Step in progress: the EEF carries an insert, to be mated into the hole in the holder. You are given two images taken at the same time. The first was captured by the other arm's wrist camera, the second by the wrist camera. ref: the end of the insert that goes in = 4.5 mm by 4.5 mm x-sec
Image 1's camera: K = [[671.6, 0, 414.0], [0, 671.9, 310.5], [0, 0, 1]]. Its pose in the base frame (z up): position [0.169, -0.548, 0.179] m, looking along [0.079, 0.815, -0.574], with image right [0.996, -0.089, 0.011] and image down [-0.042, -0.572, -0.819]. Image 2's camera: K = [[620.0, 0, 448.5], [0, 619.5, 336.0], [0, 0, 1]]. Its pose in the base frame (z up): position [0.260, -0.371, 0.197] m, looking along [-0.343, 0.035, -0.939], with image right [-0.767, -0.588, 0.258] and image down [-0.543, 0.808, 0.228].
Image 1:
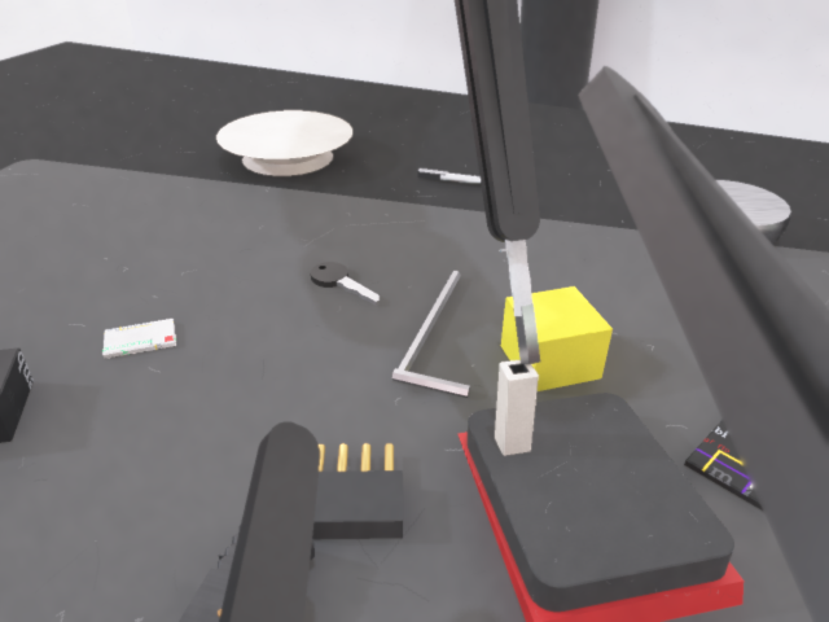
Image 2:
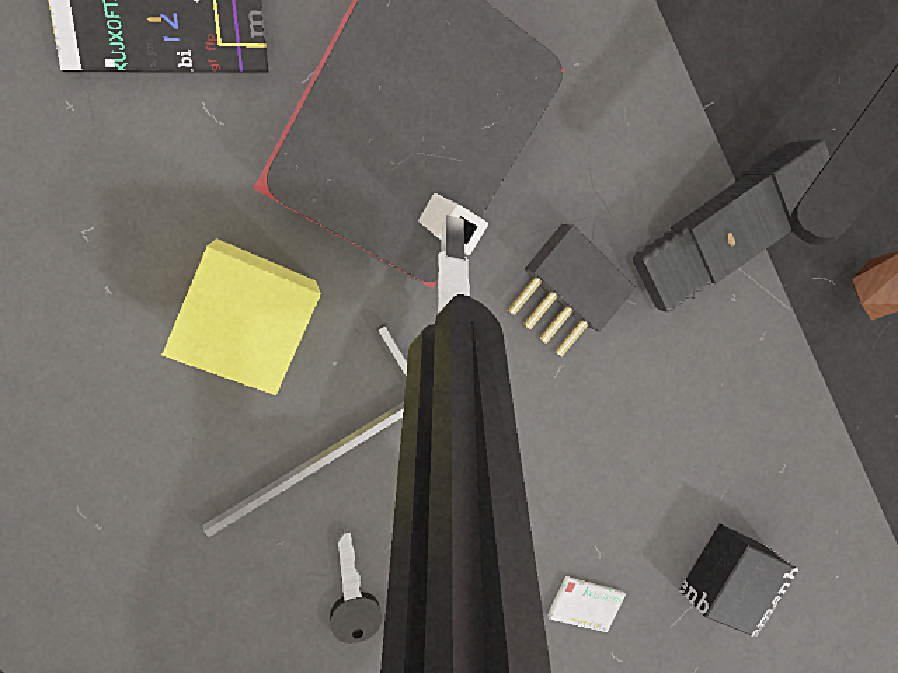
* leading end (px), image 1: x=530, y=362
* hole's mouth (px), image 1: x=518, y=368
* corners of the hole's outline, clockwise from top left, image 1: x=508, y=365, x=523, y=363, x=529, y=372, x=513, y=374
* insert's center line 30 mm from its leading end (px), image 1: x=518, y=268
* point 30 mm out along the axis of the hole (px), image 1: x=525, y=284
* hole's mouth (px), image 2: x=463, y=230
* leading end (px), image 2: x=452, y=224
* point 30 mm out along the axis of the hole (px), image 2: x=497, y=251
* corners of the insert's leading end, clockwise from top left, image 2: x=446, y=214, x=463, y=218, x=458, y=233, x=441, y=229
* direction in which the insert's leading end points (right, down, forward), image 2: [-0.01, -0.66, 0.75]
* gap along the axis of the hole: 1.5 mm
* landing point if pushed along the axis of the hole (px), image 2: x=450, y=223
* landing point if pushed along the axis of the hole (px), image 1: x=530, y=366
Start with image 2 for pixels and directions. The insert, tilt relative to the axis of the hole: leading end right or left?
right
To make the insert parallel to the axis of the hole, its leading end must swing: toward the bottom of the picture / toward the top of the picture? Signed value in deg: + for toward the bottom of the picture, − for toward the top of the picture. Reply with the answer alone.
23
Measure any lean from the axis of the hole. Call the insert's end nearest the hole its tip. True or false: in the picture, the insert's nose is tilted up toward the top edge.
True
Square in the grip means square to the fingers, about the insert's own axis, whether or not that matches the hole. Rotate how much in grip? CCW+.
-20°
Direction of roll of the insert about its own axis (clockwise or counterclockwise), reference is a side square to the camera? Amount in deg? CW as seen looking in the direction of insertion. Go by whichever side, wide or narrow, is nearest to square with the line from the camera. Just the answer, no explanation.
clockwise, 18 deg
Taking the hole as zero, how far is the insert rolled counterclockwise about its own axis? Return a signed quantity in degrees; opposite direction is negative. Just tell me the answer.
18
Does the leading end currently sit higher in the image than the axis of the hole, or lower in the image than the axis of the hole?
higher
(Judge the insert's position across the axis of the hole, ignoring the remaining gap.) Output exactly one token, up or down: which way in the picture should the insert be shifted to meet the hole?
down
